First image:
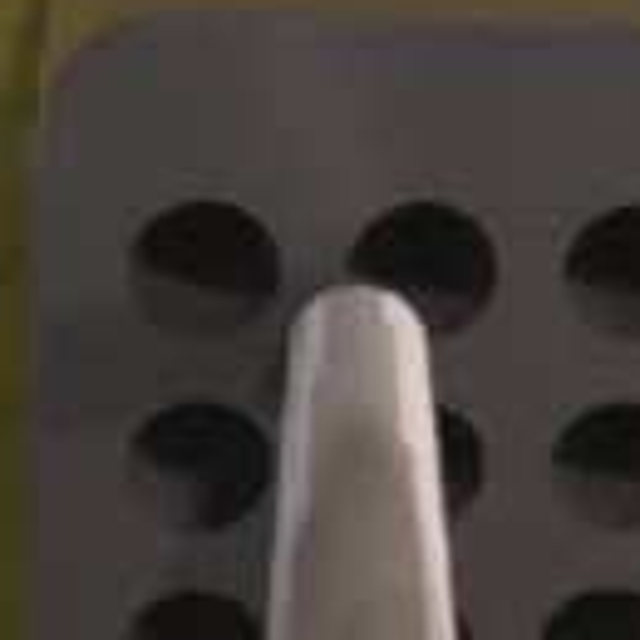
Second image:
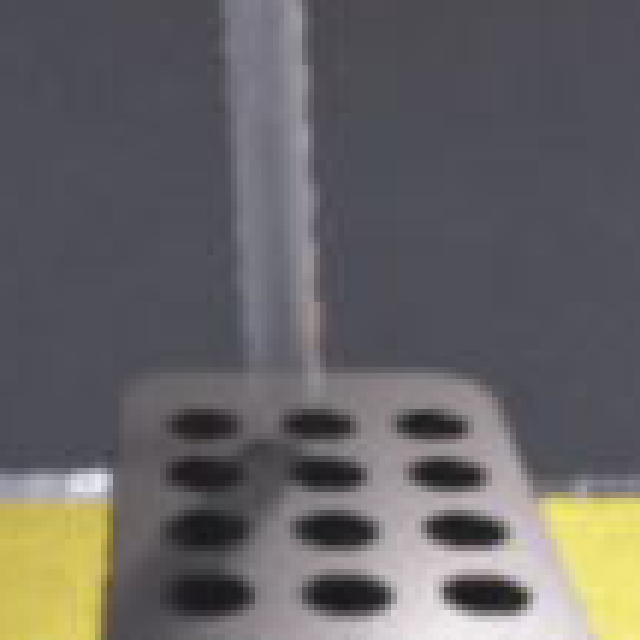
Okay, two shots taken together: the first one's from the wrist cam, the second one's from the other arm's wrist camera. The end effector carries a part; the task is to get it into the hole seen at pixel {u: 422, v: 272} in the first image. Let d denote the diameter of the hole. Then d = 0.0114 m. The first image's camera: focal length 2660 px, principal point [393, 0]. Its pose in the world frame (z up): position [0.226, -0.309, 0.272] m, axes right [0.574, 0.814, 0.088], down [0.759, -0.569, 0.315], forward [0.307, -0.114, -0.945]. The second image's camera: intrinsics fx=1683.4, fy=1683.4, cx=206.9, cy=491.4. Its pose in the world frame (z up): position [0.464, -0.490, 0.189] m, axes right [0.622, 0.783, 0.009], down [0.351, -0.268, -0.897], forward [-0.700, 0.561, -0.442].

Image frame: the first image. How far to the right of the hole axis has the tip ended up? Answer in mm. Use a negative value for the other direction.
-5.8

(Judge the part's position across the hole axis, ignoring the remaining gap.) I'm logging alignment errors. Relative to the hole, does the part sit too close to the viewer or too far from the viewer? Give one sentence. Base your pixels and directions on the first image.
It sits too far from the viewer.

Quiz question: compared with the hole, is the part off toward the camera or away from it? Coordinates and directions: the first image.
Away from it

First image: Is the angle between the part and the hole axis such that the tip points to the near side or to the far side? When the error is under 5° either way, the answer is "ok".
Far side

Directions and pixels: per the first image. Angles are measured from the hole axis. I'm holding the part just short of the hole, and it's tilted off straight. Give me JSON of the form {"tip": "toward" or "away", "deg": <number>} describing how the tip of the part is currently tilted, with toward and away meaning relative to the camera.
{"tip": "away", "deg": 9}

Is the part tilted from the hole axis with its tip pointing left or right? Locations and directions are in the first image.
Right

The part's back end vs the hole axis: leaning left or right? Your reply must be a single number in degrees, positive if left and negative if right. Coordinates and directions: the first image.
2
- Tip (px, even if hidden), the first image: [357, 348]
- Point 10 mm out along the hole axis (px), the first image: [436, 330]
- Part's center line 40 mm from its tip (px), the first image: [360, 556]
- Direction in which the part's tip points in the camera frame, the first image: [-0.02, -0.17, 0.99]
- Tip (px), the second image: [284, 402]
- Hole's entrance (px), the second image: [317, 424]
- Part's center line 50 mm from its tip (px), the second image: [263, 29]
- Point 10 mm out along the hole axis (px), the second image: [320, 359]
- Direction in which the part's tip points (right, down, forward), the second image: [0.07, 0.95, 0.31]
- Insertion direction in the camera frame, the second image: [-0.01, 0.90, 0.44]
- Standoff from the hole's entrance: 5.0 mm
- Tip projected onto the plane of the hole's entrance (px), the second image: [283, 435]
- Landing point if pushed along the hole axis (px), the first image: [352, 318]
